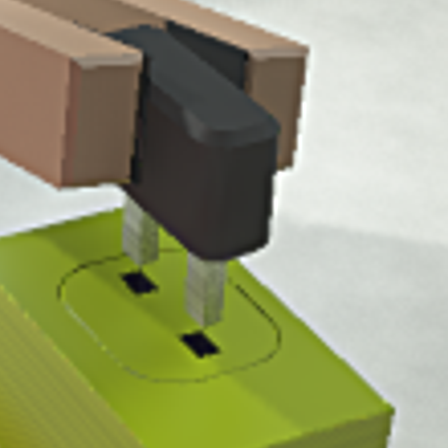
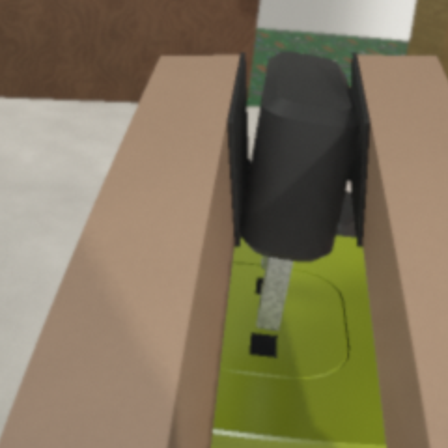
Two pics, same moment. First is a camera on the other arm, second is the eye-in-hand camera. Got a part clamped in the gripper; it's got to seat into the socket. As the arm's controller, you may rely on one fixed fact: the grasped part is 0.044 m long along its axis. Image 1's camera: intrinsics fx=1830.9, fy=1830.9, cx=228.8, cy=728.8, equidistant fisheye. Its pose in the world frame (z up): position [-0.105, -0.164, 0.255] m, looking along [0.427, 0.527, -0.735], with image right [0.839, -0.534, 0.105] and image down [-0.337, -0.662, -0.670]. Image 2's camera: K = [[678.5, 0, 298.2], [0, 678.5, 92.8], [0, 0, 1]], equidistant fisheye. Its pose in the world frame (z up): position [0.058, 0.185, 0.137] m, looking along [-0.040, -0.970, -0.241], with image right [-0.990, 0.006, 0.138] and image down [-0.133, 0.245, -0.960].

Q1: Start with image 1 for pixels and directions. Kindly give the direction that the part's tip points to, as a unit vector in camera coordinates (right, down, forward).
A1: [-0.07, 0.66, 0.75]
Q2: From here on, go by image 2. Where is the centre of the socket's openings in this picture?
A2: (265,313)
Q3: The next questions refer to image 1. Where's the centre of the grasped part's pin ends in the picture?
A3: (170,286)
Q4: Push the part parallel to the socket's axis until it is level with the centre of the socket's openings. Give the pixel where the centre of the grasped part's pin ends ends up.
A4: (168,312)
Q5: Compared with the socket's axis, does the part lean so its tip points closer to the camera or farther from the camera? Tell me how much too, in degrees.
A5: Farther, 1 degree
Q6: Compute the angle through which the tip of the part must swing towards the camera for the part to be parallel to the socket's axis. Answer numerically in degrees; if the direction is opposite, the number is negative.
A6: 1
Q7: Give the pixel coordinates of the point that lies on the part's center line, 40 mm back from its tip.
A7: (181,96)
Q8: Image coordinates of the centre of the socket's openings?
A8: (168,312)
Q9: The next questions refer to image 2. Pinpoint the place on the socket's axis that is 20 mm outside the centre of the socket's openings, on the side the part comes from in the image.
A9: (278,226)
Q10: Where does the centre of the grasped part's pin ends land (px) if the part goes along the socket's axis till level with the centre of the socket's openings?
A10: (265,314)
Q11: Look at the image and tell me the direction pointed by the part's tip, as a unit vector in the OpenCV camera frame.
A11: [-0.18, 0.95, 0.24]
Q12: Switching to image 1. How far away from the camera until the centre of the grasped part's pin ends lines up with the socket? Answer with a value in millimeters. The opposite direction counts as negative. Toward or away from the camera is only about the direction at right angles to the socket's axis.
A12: -0.1
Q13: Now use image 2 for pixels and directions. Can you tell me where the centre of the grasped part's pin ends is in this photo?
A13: (269,290)
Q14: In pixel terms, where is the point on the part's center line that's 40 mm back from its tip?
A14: (306,98)
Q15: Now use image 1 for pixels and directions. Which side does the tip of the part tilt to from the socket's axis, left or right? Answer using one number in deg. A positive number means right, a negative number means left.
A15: 2
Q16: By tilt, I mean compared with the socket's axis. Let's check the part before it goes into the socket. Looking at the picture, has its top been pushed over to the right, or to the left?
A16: Left
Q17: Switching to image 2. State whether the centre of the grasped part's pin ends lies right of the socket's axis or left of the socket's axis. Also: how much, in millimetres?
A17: 0.0 mm
